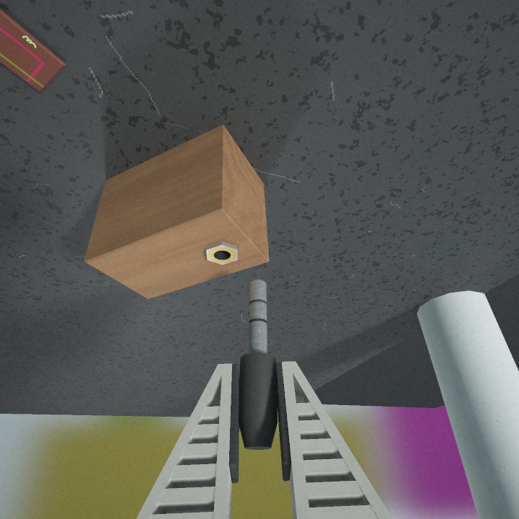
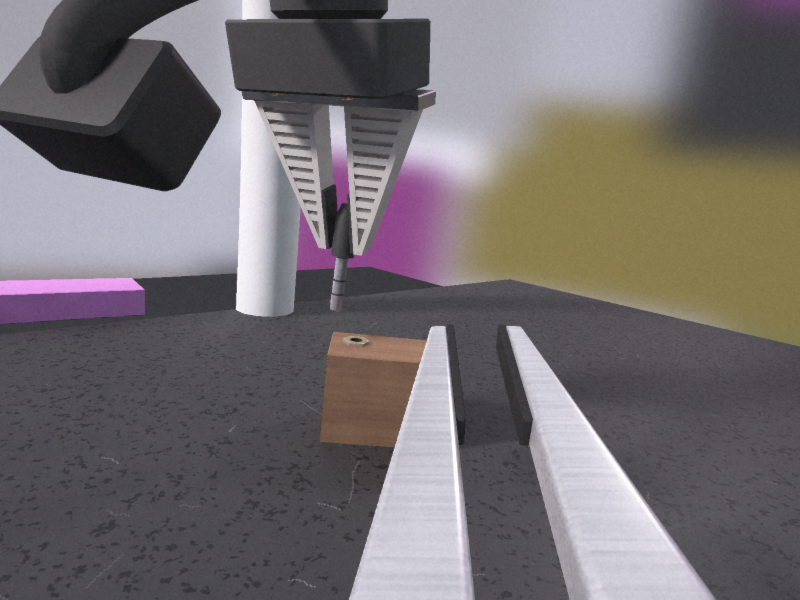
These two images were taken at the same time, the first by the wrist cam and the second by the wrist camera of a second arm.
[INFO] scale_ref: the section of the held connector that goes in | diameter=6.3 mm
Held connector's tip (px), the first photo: (258, 282)
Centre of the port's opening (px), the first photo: (222, 255)
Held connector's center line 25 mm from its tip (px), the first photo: (258, 344)
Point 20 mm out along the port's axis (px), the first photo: (221, 299)
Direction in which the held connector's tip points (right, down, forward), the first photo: [0.00, -0.83, 0.55]
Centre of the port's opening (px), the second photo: (356, 339)
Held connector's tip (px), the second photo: (335, 310)
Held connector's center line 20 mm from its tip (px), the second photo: (340, 274)
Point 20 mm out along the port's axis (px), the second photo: (359, 303)
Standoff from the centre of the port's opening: 13.5 mm
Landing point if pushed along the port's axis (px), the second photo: (333, 334)
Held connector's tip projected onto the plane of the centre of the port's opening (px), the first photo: (256, 253)

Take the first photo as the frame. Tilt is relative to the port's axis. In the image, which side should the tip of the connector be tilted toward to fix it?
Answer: Left

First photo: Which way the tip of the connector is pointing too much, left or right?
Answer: It points too much to the right.

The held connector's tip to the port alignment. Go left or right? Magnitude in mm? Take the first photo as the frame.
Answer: 13.9 mm left

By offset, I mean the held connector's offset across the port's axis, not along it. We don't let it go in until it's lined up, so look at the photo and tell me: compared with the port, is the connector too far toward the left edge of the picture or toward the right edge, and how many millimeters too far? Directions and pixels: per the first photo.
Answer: Toward the right edge, 13.9 mm

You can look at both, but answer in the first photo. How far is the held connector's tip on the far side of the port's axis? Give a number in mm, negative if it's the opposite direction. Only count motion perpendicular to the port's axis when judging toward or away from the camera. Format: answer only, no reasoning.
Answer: -0.9

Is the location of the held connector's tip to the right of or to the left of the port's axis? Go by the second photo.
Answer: Left

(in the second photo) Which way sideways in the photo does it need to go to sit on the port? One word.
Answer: right
